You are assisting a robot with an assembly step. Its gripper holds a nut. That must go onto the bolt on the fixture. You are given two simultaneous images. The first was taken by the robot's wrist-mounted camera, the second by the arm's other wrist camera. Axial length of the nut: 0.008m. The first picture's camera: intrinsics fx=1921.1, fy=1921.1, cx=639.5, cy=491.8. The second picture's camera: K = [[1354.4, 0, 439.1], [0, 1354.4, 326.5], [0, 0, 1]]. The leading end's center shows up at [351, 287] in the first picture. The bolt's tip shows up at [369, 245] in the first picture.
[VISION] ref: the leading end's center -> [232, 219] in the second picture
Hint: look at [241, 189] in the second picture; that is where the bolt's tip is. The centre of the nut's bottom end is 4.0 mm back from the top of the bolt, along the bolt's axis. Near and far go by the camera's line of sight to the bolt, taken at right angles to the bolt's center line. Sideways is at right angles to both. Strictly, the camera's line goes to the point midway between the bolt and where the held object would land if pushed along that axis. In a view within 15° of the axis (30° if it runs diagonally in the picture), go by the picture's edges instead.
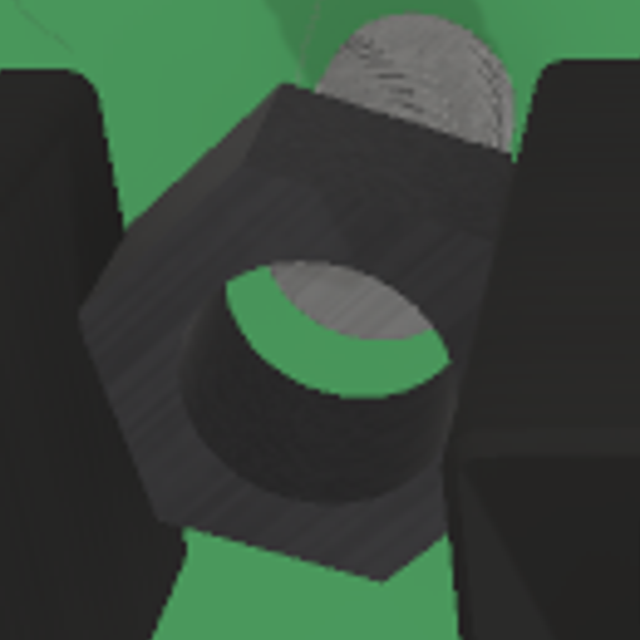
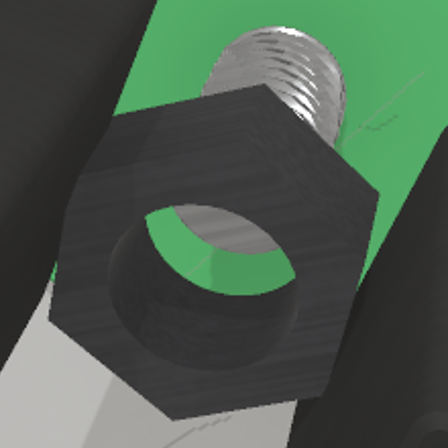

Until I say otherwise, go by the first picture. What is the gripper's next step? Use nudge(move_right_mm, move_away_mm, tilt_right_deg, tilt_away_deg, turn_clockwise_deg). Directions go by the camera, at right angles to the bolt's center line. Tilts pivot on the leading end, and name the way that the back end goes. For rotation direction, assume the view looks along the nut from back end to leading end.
nudge(0.2, -0.1, 0, 0, 0)
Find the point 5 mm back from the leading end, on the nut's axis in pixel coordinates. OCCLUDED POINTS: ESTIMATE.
[331, 344]
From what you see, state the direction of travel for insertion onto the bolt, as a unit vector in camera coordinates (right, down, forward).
[0.03, -0.54, 0.84]
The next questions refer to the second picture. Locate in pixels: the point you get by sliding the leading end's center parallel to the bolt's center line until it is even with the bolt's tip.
[243, 190]
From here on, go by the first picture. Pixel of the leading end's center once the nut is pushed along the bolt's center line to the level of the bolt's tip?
[365, 245]
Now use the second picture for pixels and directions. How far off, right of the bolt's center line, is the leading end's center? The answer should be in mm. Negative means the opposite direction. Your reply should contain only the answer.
0
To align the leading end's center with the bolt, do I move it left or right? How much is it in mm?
0 mm
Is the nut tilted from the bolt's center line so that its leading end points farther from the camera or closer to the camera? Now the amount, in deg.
0 deg
